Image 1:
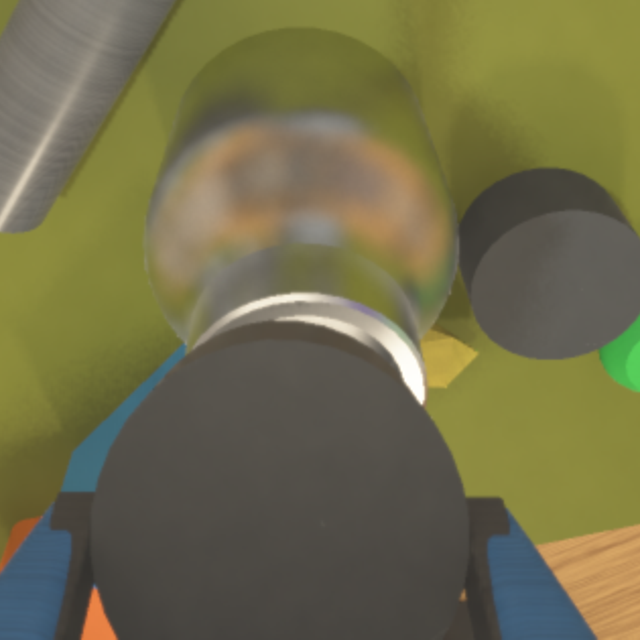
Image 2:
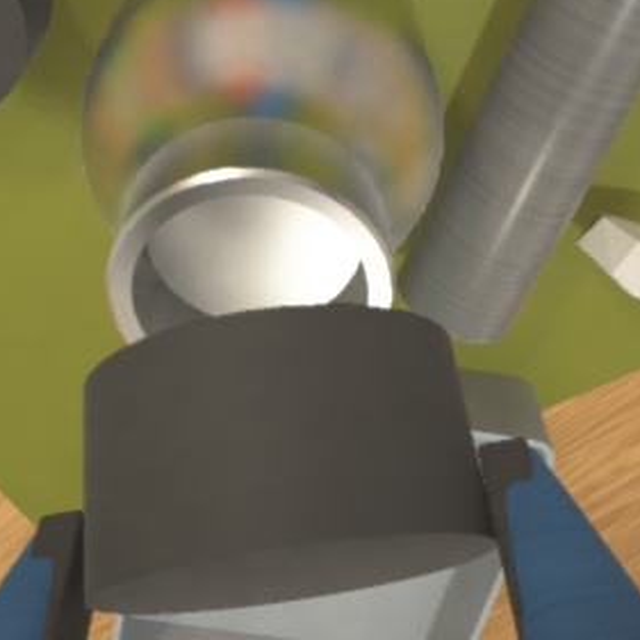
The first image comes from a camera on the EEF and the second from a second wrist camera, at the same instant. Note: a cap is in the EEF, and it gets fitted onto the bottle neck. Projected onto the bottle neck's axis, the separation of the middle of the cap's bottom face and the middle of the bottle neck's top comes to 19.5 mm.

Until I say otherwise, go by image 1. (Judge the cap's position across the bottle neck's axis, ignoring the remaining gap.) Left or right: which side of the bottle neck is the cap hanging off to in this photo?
left

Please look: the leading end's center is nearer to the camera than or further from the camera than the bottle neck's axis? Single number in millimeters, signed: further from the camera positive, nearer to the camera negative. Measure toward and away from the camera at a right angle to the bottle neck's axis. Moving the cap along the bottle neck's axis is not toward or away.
0.1

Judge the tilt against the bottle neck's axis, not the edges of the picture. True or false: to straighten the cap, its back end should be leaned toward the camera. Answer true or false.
false

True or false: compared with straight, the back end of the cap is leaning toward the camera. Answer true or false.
true
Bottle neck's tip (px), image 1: (303, 399)
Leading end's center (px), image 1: (282, 477)
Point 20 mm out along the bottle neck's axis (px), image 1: (305, 479)
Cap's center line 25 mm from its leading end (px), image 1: (279, 526)
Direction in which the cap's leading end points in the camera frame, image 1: [0.01, 0.10, 1.00]
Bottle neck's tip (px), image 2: (250, 296)
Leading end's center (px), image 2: (270, 373)
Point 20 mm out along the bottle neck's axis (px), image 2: (244, 381)
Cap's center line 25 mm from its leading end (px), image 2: (291, 556)
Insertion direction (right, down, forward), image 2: [0.00, -0.43, 0.90]
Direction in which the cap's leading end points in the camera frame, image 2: [-0.13, -0.82, 0.55]
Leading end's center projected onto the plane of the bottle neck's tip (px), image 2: (273, 291)
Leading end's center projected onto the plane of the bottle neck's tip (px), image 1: (283, 399)
